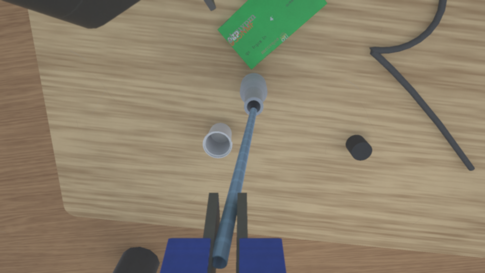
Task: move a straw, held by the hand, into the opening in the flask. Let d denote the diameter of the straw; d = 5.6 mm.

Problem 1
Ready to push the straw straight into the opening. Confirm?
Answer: No. Tilt the straw's back end 4 deg right, pivoting on its tip. Then slide it straight in.

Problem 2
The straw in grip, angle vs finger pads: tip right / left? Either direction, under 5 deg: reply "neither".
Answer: right

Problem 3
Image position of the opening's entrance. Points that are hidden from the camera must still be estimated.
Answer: (253, 106)

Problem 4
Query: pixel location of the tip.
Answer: (253, 110)

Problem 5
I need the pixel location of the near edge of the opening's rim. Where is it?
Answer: (253, 100)

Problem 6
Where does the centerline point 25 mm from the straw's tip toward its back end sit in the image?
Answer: (251, 121)

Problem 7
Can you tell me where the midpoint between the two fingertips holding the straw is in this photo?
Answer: (228, 204)

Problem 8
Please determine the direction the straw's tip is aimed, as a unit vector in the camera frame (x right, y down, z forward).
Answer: [0.11, -0.39, 0.91]

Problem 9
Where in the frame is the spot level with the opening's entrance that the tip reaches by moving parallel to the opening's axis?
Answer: (253, 108)

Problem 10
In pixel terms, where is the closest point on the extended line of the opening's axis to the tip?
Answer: (253, 109)

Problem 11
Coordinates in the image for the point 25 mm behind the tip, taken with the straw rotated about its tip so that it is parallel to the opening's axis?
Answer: (253, 121)
